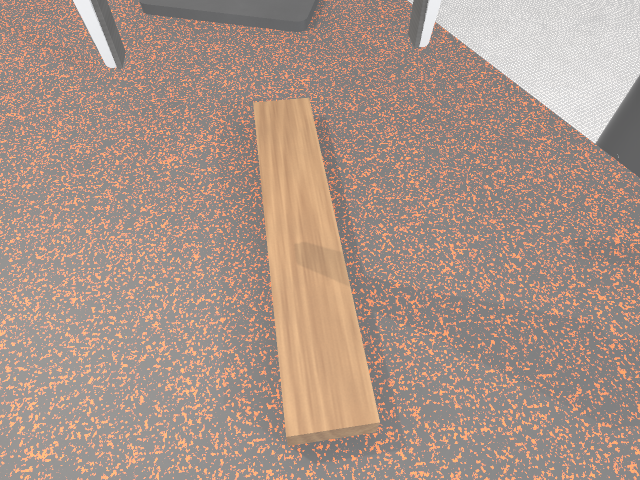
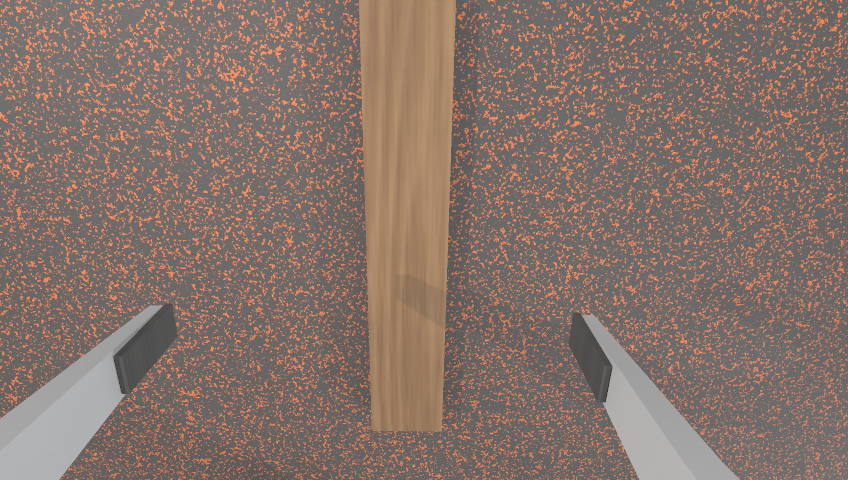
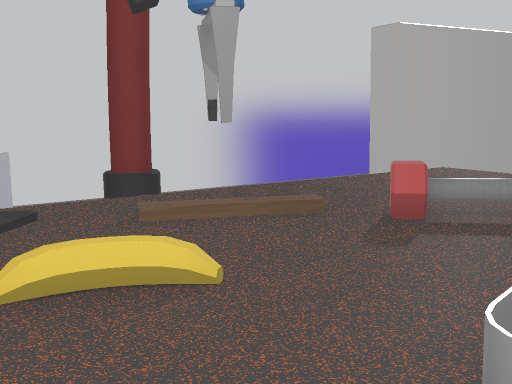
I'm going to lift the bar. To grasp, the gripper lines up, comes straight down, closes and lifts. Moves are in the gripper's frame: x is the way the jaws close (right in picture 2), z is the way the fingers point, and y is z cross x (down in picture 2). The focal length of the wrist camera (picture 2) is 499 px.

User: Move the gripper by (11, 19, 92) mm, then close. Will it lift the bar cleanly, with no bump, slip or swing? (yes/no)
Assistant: yes

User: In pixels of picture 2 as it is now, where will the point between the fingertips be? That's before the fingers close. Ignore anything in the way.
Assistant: (416, 256)

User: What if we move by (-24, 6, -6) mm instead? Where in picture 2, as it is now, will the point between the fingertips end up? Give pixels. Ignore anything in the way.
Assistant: (282, 352)

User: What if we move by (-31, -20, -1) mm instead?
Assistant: (251, 254)

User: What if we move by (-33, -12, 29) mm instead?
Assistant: (278, 240)

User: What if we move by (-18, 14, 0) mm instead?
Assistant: (310, 367)

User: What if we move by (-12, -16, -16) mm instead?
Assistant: (316, 298)

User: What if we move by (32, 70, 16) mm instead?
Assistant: (470, 476)

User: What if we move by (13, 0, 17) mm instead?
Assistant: (423, 295)
